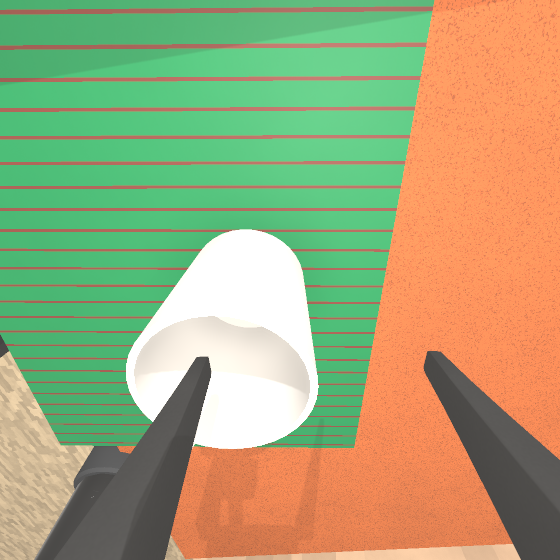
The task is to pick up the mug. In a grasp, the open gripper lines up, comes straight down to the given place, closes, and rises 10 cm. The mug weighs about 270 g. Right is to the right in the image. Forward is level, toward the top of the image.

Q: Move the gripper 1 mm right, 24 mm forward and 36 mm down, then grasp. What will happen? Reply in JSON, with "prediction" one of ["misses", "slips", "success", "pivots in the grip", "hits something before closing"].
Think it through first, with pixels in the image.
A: Open fingertips: (223, 271) and (403, 265)
Their height above the table: 77 mm
Way in: a finger hits the mug at (211, 310).
Answer: {"prediction": "hits something before closing"}

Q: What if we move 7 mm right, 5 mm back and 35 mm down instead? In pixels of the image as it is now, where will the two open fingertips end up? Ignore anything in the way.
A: (241, 324) and (407, 319)

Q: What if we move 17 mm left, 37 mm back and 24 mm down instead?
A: (196, 384) and (355, 381)

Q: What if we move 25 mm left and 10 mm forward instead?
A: (140, 343) and (362, 337)

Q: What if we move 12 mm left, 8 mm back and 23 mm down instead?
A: (197, 343) and (373, 338)

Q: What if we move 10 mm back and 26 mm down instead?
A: (224, 341) and (396, 336)

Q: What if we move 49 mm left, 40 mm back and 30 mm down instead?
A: (141, 379) and (292, 376)

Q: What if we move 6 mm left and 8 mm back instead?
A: (198, 379) and (406, 374)

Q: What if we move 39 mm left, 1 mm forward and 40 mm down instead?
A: (152, 308) and (313, 303)
